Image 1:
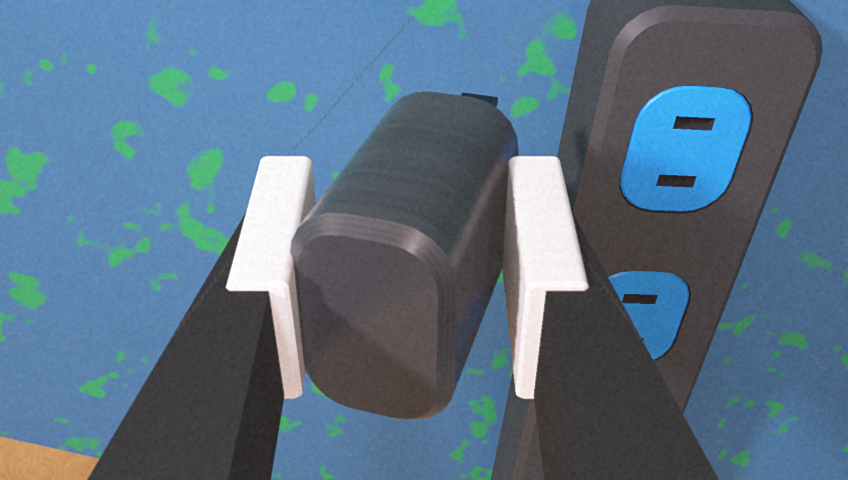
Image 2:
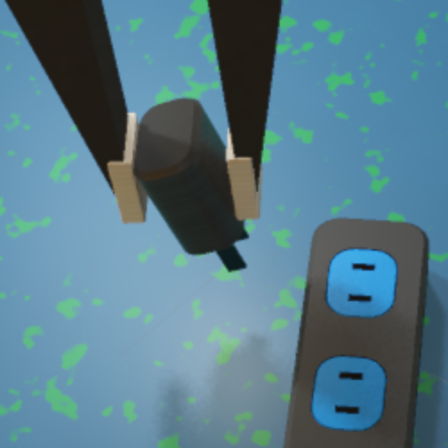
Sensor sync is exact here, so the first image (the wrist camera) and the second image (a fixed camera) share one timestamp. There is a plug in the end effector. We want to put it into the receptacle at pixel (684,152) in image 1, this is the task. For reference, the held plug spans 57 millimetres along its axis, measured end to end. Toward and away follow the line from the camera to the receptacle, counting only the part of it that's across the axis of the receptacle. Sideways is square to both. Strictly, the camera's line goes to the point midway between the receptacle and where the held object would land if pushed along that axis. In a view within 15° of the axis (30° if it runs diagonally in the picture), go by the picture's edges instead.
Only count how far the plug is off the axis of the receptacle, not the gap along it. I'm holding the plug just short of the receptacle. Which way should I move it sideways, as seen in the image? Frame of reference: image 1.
Right.
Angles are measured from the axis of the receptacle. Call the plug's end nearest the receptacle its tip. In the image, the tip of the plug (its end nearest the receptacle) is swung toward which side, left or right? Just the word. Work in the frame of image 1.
right
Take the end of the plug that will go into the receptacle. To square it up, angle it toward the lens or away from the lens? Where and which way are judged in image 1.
Toward the lens
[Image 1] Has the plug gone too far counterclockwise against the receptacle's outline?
Yes
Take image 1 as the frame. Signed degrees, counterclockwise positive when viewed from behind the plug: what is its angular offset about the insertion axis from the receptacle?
+5
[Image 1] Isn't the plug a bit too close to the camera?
Yes
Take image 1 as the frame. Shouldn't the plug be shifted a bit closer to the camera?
No
